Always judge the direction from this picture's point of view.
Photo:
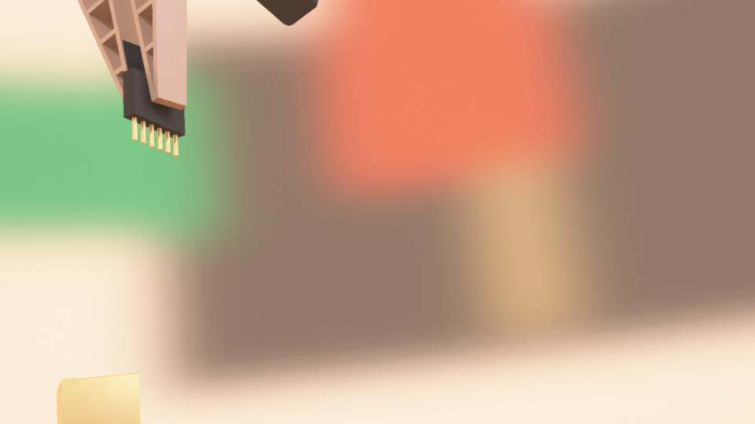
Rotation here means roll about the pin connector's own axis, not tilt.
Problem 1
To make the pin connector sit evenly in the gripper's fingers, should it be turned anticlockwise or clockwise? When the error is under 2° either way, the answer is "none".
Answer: Anticlockwise
